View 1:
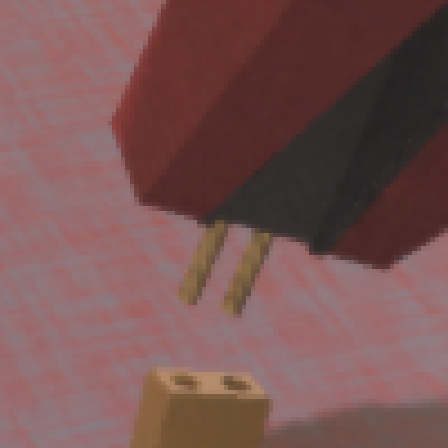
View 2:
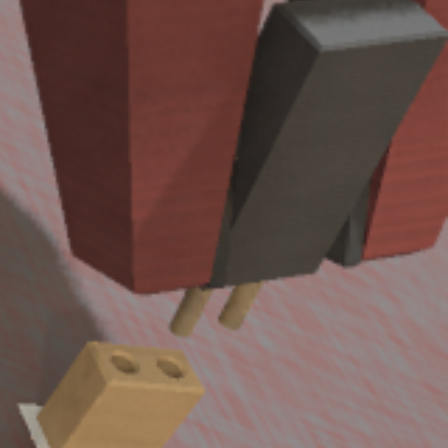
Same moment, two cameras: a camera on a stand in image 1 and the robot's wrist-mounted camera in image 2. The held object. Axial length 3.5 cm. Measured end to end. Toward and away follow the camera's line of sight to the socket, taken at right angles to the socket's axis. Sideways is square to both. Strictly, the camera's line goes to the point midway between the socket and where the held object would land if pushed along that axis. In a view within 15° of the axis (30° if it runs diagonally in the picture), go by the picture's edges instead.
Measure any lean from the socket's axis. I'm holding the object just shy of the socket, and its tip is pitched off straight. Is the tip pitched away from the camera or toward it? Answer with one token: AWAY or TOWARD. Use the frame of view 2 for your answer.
AWAY
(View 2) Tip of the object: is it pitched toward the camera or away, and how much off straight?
Away, 9.5°
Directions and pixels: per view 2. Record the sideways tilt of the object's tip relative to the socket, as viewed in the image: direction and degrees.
Right, 6.9°
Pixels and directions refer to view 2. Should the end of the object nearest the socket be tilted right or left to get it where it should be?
left
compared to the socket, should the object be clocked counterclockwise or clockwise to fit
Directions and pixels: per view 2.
clockwise
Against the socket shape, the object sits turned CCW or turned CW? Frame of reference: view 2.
CCW
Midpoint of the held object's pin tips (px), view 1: [208, 306]
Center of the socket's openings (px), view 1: [210, 382]
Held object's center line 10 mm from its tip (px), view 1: [252, 206]
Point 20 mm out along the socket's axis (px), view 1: [262, 179]
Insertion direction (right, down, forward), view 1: [-0.25, 0.84, 0.47]
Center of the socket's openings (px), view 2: [147, 364]
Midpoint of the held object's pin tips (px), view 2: [204, 325]
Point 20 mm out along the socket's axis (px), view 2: [260, 210]
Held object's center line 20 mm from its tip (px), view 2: [287, 163]
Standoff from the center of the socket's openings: 7.0 mm
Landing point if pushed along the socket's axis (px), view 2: [167, 376]
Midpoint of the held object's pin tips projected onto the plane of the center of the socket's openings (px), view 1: [190, 375]
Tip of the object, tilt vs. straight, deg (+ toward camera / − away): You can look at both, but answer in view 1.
6.8°
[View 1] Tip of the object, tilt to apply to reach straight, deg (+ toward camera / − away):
-6.8°
